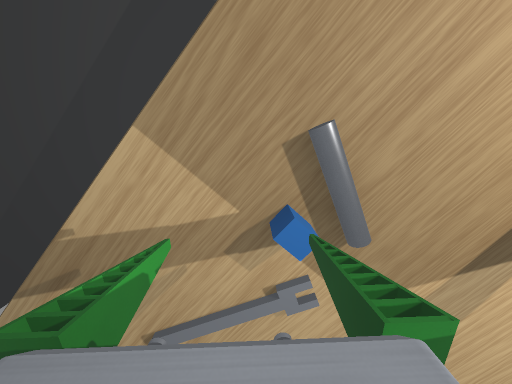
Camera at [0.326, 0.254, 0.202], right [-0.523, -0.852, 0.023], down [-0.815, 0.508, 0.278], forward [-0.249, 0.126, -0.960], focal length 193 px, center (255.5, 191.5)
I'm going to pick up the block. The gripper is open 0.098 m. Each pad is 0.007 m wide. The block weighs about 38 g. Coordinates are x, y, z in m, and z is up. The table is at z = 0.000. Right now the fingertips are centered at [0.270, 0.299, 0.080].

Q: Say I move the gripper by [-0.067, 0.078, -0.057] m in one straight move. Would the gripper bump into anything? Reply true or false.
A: false

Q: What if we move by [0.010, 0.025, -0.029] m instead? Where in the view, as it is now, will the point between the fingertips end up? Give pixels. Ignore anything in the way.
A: [210, 228]

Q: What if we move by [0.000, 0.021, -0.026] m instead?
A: [221, 236]

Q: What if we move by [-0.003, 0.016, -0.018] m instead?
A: [227, 241]

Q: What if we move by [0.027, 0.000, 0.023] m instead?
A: [211, 225]

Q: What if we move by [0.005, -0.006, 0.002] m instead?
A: [243, 232]

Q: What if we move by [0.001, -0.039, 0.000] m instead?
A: [287, 212]

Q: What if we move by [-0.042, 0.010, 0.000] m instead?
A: [259, 287]

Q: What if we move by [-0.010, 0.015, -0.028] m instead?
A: [234, 240]
